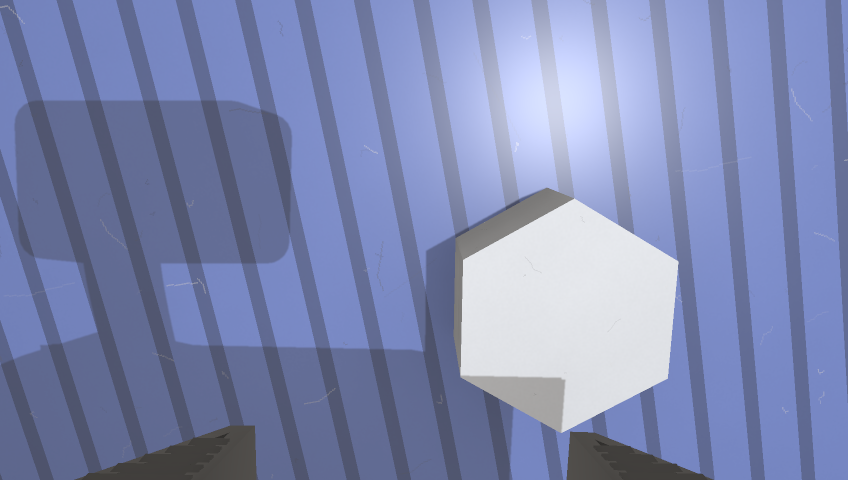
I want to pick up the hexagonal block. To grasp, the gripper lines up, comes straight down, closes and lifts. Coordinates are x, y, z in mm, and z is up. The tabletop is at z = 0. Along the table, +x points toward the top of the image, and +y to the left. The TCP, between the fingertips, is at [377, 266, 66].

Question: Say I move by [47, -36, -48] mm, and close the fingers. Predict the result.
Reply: It slips out as the fingers close.

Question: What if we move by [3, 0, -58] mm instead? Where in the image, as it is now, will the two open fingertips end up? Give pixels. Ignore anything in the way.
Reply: [312, 344] and [516, 348]

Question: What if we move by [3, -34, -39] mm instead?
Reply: [430, 369] and [659, 374]

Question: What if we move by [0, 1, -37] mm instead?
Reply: [295, 384] and [527, 389]
